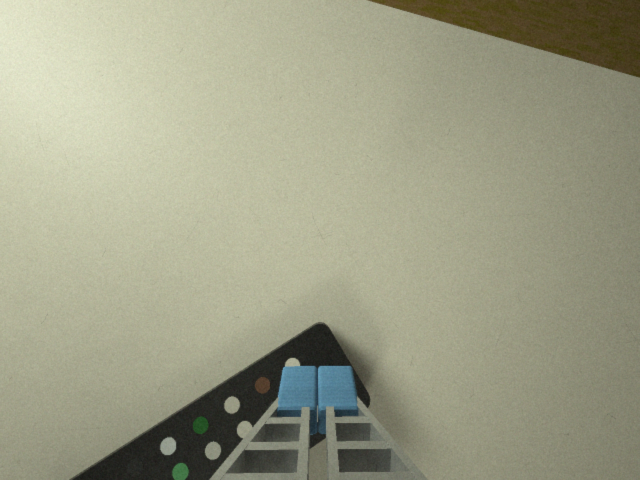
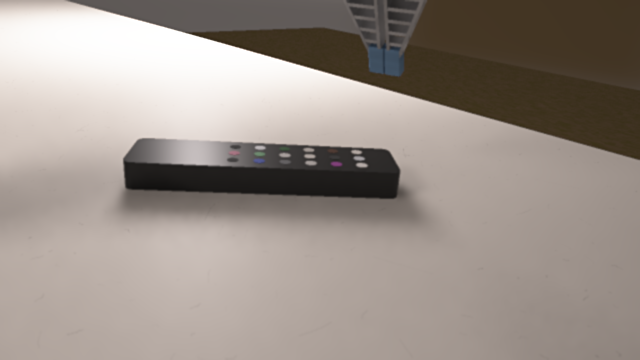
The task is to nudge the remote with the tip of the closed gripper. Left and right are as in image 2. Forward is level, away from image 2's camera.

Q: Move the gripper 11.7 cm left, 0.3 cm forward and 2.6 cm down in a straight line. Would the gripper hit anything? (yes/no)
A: no
